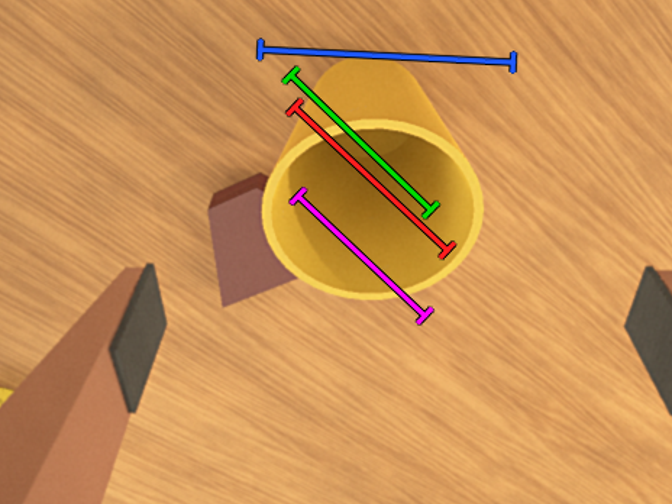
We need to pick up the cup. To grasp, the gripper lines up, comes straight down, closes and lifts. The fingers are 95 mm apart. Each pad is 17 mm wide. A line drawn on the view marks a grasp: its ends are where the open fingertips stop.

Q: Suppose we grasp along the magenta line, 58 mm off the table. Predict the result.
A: A finger hits the cup on the way in.
